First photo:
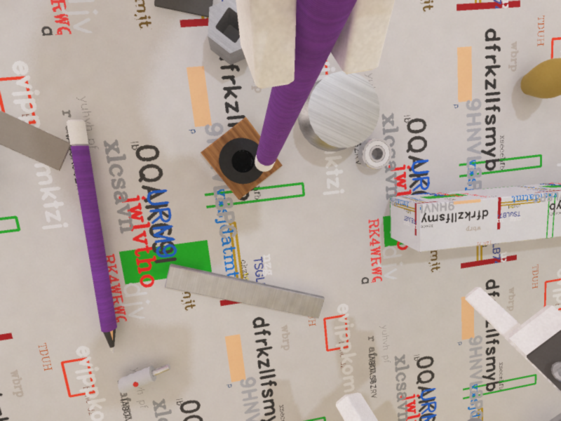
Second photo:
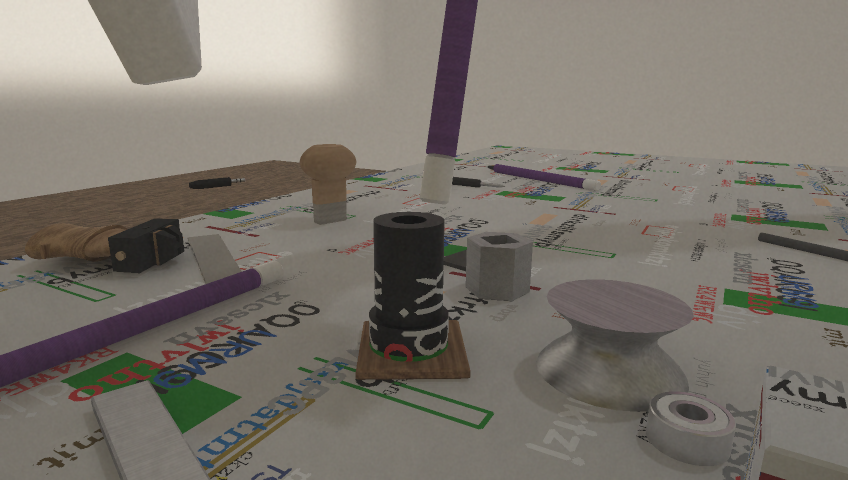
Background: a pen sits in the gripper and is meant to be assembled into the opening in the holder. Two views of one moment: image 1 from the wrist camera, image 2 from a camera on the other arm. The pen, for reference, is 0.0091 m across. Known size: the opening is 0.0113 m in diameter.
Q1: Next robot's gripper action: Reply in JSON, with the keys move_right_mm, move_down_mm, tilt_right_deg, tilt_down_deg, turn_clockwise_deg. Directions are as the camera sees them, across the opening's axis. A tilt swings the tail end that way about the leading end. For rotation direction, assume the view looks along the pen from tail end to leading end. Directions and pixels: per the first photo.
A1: {"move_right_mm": -9.9, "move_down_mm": -0.6, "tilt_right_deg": 0, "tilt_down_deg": 13, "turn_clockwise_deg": 0}
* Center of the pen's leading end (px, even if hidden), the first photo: [264, 162]
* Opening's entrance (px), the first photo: [243, 161]
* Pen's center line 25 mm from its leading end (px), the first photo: [268, 149]
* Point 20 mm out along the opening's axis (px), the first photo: [244, 161]
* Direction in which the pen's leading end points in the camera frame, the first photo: [-0.13, 0.08, 0.99]
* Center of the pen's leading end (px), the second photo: [434, 203]
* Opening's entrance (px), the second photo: [409, 219]
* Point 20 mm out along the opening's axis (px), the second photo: [409, 156]
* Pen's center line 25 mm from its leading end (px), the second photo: [445, 120]
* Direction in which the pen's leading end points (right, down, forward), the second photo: [-0.14, 0.99, 0.09]
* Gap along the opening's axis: 6.7 mm
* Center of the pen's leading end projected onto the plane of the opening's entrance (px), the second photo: [433, 224]
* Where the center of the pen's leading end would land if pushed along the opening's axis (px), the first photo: [262, 162]
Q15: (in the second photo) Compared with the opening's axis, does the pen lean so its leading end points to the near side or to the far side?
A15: Near side
